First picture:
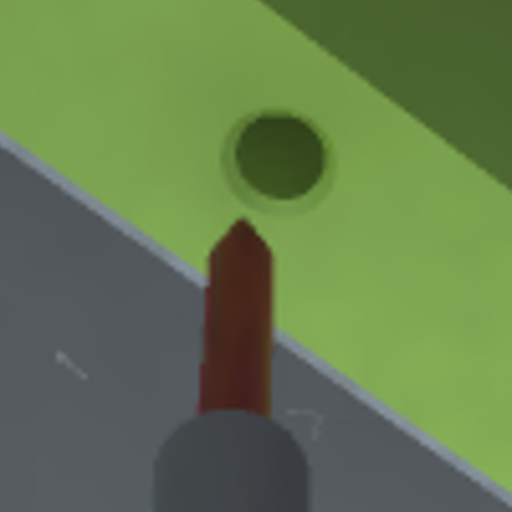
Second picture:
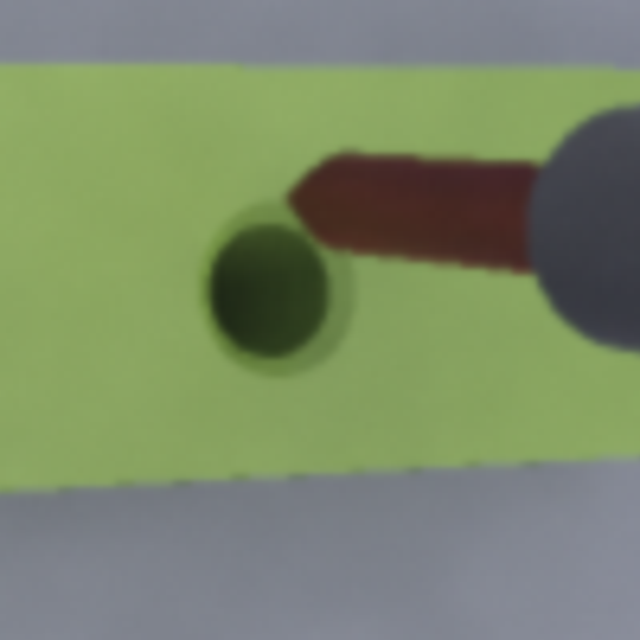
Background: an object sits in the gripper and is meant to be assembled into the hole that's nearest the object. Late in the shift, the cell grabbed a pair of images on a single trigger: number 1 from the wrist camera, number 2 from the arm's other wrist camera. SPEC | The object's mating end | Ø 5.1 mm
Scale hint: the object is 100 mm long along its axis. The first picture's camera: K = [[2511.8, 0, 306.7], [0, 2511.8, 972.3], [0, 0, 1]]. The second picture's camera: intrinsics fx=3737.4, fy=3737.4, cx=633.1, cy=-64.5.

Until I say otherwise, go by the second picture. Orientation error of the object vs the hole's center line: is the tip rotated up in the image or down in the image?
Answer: Up
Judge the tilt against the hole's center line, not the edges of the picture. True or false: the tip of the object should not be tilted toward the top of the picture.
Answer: True
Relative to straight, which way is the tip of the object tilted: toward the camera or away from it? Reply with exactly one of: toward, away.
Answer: away
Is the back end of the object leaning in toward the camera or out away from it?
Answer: toward
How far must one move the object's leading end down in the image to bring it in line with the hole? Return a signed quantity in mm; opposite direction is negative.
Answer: 4.6
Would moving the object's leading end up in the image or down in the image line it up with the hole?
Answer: Down
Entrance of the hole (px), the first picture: [278, 163]
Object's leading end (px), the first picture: [243, 221]
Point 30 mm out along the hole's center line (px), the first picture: [215, 362]
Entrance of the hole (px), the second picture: [278, 289]
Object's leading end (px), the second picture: [290, 197]
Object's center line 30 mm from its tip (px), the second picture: [540, 219]
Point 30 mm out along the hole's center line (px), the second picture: [571, 243]
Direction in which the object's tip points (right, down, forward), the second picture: [-0.45, 0.03, 0.89]
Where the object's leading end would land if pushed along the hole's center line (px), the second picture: [271, 201]
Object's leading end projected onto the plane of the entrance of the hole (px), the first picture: [247, 207]
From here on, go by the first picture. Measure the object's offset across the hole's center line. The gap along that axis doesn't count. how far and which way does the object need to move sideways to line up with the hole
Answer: 1.2 mm right
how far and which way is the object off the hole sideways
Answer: 1.2 mm left
